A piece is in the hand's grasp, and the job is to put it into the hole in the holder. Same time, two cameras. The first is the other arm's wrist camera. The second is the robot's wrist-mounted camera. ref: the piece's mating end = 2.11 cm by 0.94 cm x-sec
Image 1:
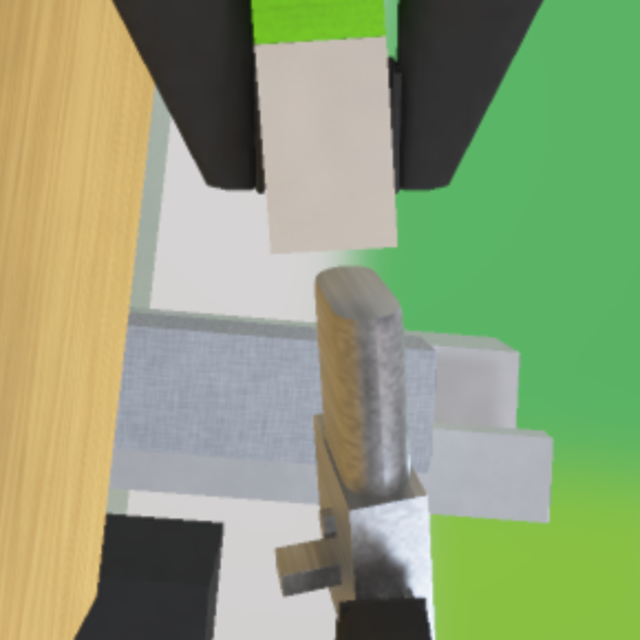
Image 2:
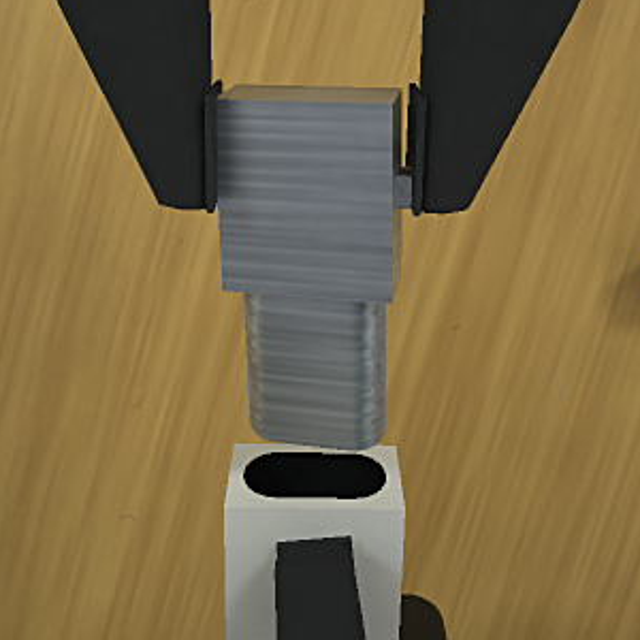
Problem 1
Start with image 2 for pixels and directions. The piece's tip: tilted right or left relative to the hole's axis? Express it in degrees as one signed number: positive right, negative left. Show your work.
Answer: Tip at [317, 428]
50 mm back along its center line: [309, 108]
If it were straight, that would be at [322, 109]
The difference has a component of 13.2 px left
At about 7.27 px/mm, that's 13.2 / 7.27 = 1.8 mm
Its rear end leans asin(1.8 / 50) = 2° that way, so its tip points right
So: +2

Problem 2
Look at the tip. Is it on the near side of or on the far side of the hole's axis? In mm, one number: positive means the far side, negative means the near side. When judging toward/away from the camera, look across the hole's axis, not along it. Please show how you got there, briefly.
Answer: Image 2: tip at [317, 428], hole at [314, 474]
Image 1: tip at [355, 290], hole at [334, 220]
Let g be the gap along the axis, d the offset away from image 2's camera, and s the offset to the right in image 2
s ≈ 0.2 mm
In image 2 it looks 6.5 mm out along the axis: 0.79 g + 0.61 d = 6.5
In image 1 it looks 2.3 mm across the axis (right is positive): -1.0 d - 0.01 s = 2.3
Solving: g = 10.0 mm, d = -2.3 mm
So: -2.3

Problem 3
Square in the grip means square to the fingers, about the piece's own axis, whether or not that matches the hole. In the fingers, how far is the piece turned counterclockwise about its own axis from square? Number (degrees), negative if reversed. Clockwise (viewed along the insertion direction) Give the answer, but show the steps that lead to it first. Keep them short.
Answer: Across its tip, its midline runs from [254, 421] to [381, 435]
Square in the fingers, that would run from [252, 429] to [382, 427]
So it's rolled about 12° clockwise
So: -12

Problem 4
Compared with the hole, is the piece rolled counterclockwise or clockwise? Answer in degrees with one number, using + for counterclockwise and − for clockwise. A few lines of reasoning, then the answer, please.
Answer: Across its tip, its midline runs from [254, 421] to [381, 435]
Matched to the hole, that would run from [252, 429] to [382, 427]
So it's rolled about 12° clockwise
So: -12
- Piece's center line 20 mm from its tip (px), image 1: [363, 423]
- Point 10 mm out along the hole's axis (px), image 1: [338, 291]
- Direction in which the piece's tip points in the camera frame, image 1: [-0.06, -0.98, -0.17]
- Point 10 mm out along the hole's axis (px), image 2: [315, 419]
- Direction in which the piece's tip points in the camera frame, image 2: [0.02, 0.97, 0.24]
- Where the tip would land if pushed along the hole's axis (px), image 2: [316, 484]
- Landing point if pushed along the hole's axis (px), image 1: [351, 220]
